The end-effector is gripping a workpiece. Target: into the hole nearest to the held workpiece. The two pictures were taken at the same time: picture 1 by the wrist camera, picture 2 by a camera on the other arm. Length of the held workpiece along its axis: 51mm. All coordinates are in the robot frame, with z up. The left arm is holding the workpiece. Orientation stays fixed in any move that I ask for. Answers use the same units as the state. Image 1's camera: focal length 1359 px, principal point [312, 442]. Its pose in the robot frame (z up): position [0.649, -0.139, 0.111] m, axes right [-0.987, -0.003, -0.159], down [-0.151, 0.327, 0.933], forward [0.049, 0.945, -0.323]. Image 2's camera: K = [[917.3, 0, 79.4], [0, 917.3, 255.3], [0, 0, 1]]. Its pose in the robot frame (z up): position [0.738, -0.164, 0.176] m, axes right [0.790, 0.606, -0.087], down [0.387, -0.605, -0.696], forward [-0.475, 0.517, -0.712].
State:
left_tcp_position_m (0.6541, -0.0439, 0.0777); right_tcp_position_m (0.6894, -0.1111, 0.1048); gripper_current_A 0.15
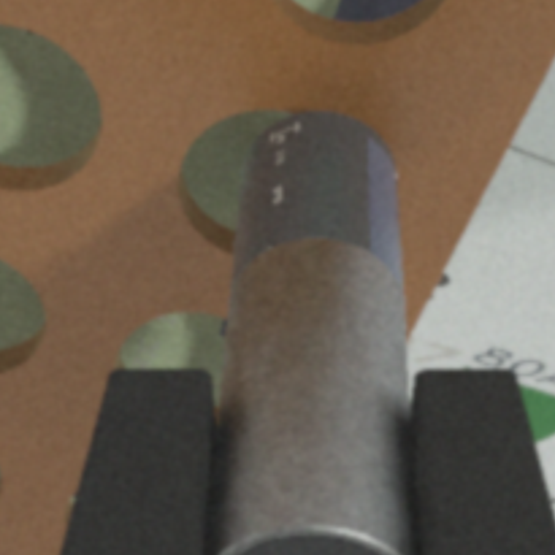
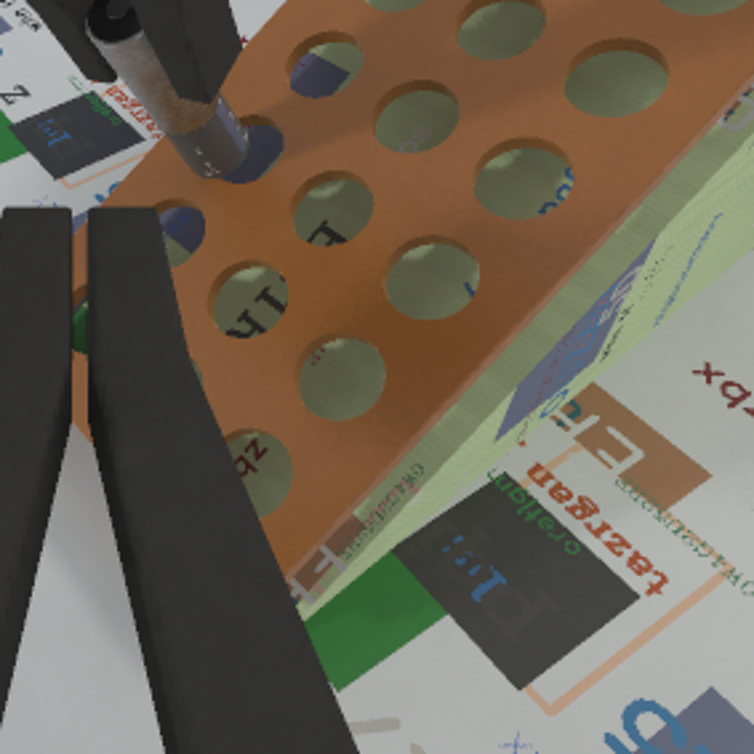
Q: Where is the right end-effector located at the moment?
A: (0.6894, -0.1111, 0.1048)
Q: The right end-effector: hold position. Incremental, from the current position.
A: (0.0000, 0.0000, 0.0000)
